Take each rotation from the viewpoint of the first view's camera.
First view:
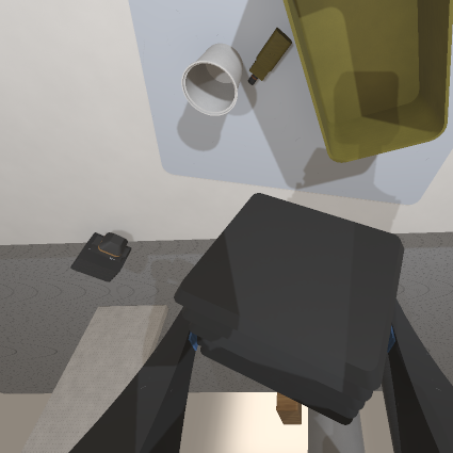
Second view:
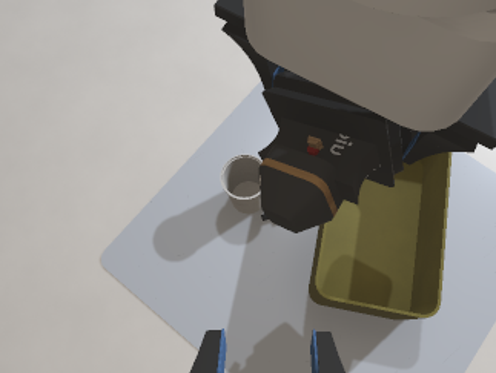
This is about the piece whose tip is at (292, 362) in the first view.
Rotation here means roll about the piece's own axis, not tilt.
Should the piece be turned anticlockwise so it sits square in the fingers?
Yes
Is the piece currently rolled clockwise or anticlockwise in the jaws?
Clockwise
